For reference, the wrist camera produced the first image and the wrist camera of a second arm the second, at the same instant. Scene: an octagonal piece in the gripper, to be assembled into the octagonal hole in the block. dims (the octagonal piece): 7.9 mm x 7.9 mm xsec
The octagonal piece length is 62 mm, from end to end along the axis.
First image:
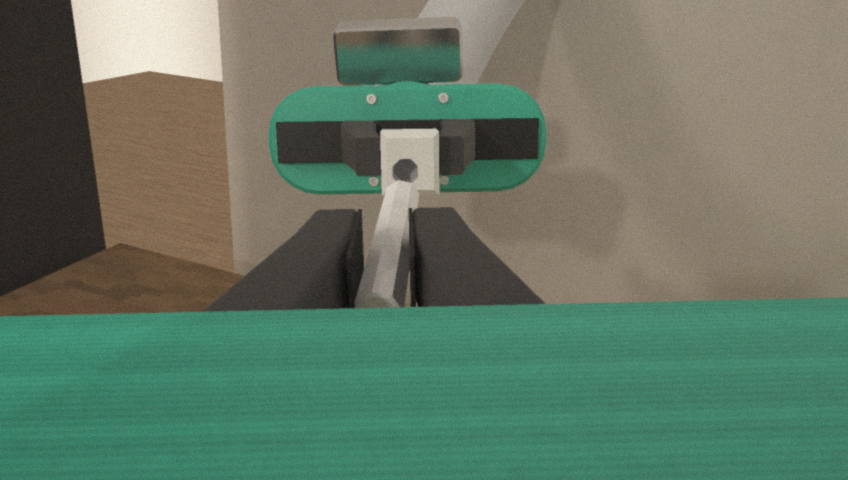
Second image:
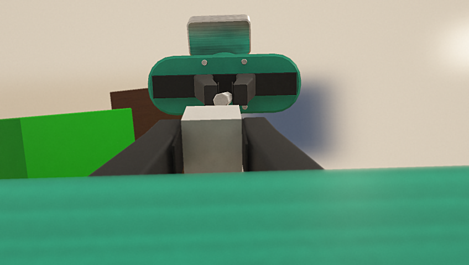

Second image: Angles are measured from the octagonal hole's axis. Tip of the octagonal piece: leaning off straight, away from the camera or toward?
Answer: Toward
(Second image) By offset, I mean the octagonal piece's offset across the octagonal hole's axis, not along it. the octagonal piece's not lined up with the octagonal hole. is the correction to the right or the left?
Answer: to the left
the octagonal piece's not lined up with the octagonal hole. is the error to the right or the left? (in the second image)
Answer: to the right
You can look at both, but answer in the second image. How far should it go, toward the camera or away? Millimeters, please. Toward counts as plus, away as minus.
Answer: -1.0 mm
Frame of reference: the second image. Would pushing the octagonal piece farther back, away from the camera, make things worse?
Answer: No
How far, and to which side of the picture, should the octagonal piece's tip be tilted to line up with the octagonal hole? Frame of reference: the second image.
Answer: 4.1° to the right
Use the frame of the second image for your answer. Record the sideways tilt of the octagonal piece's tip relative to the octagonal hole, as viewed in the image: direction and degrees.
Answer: Left, 4.1°
